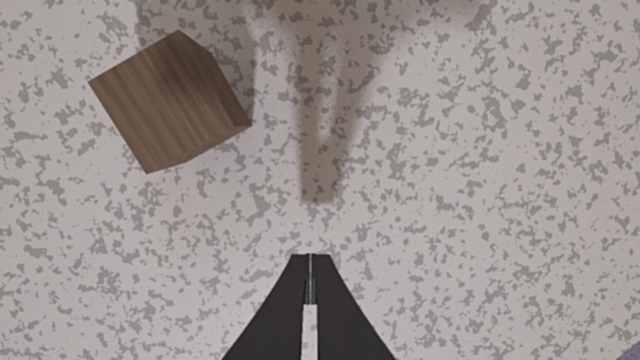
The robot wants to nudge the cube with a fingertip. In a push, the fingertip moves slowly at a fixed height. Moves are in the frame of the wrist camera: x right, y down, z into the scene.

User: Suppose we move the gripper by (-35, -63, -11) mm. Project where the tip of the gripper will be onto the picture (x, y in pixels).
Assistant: (219, 107)

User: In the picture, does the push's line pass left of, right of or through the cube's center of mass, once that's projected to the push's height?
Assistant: Right of it

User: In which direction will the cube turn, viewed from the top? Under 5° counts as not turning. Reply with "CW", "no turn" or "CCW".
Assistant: CCW

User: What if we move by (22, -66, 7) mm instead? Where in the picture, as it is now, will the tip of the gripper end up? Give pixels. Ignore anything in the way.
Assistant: (361, 110)

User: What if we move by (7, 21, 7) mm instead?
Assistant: (327, 307)

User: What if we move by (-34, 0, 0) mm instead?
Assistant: (229, 264)

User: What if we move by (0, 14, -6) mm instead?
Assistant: (310, 304)

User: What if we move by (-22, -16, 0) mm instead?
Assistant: (258, 227)
